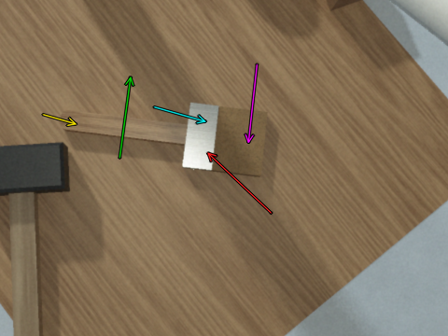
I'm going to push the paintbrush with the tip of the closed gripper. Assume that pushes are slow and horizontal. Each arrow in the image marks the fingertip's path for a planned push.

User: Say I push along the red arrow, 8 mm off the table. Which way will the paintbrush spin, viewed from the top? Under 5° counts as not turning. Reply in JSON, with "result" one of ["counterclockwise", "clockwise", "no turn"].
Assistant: {"result": "counterclockwise"}
